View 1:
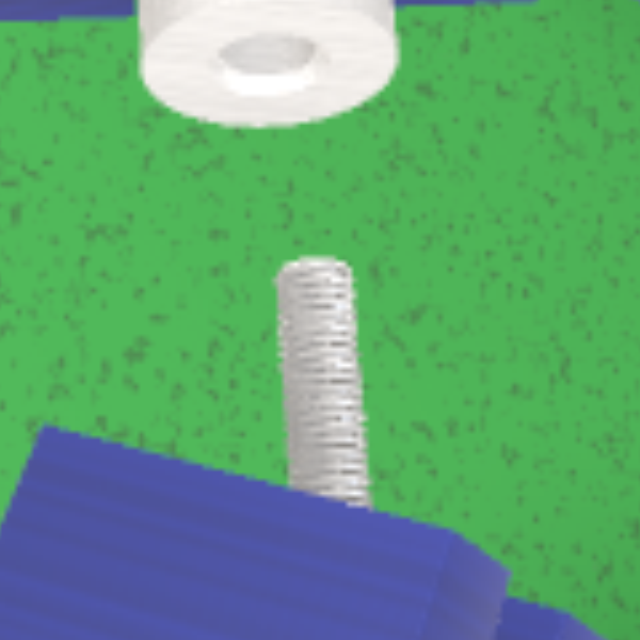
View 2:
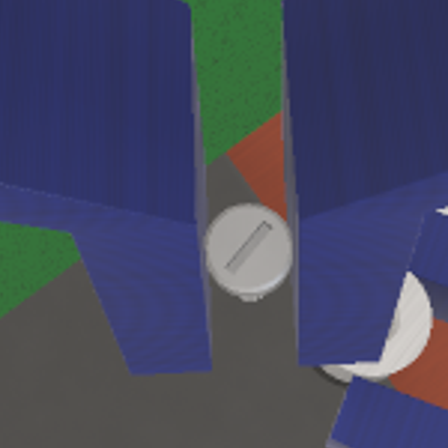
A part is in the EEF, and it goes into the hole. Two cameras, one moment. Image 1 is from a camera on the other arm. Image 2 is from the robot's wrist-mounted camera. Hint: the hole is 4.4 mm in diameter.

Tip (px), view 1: (313, 272)
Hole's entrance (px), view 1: (269, 65)
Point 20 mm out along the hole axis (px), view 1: (293, 475)
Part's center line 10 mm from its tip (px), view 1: (327, 464)
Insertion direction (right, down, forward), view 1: [-0.05, -0.82, 0.57]
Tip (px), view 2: (250, 281)
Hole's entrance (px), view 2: (372, 317)
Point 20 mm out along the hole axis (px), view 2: (396, 293)
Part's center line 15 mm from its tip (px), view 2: (249, 259)
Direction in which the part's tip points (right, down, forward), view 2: [0.02, 0.14, 0.99]
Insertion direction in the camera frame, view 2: [-0.01, 0.14, 0.99]
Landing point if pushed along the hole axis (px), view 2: (249, 287)
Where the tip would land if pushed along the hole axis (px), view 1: (307, 187)
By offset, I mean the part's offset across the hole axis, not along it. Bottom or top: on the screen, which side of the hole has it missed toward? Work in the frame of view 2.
top
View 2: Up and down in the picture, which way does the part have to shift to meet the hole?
Down
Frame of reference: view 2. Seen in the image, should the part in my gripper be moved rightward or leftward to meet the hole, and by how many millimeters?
Rightward, 12.7 mm
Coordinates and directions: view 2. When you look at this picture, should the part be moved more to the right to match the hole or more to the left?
right
